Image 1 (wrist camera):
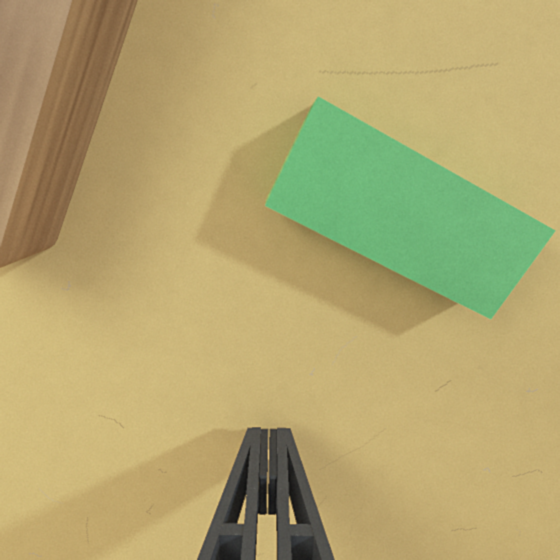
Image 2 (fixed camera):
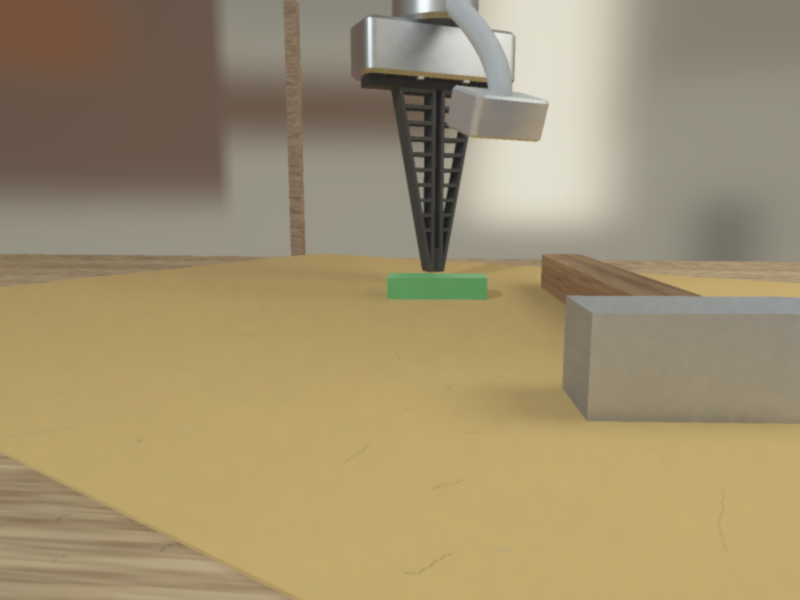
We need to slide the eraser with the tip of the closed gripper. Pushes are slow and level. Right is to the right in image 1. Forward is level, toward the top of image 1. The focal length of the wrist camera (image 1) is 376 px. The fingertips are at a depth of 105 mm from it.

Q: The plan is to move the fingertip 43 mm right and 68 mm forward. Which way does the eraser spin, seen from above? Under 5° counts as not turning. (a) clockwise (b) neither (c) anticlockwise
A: c

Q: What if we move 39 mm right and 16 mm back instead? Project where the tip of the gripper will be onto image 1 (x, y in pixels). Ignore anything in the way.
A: [401, 488]

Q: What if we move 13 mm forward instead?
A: [268, 406]
